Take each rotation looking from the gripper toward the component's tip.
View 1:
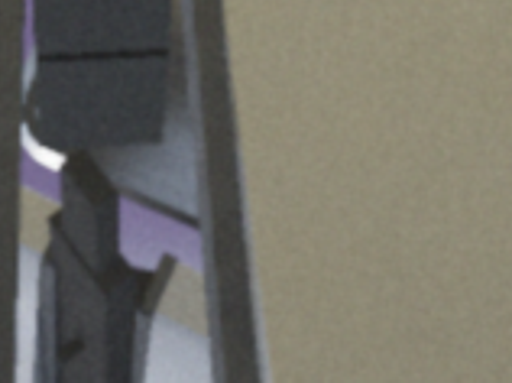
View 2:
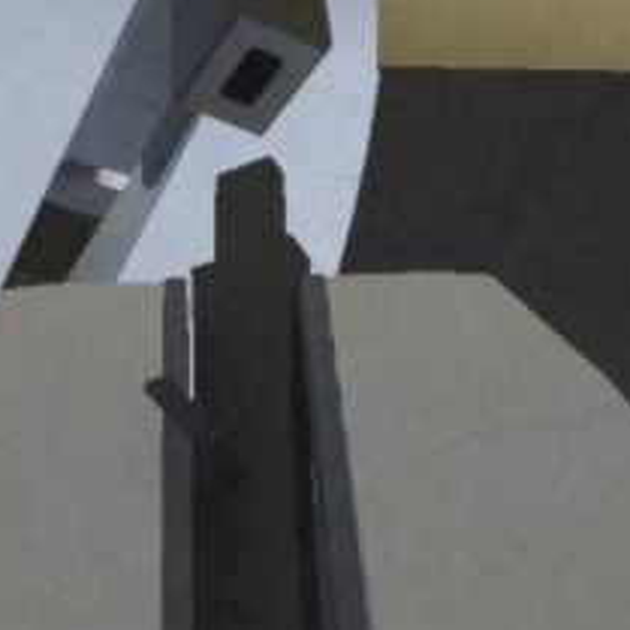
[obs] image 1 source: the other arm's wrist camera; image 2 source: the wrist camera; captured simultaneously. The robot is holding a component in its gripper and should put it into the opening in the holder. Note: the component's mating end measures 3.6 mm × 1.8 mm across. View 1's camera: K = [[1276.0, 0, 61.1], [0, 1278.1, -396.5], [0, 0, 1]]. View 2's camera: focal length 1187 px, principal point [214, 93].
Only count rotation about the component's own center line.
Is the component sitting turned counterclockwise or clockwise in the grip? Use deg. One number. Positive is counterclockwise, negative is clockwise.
28
